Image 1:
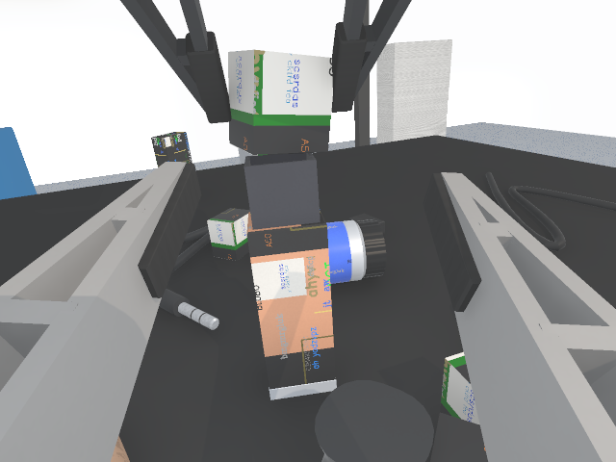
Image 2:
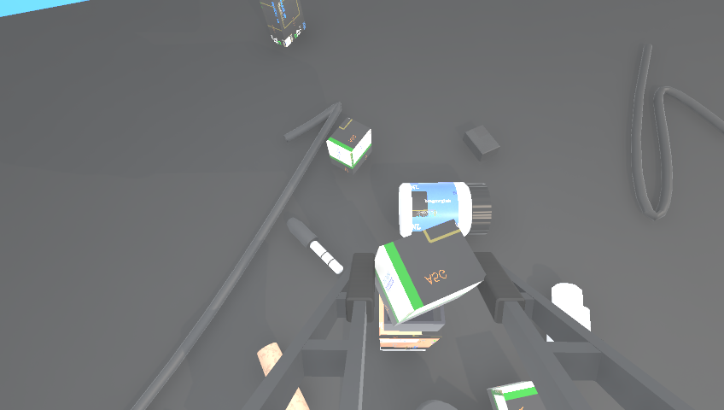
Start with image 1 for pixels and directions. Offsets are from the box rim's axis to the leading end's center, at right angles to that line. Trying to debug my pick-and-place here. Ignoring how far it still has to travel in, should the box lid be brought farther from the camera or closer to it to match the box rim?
Closer
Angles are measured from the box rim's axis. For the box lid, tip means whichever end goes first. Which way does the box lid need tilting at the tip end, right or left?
Right
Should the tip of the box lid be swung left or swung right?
It should be swung right.
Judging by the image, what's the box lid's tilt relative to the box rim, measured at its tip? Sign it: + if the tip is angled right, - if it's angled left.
-8°
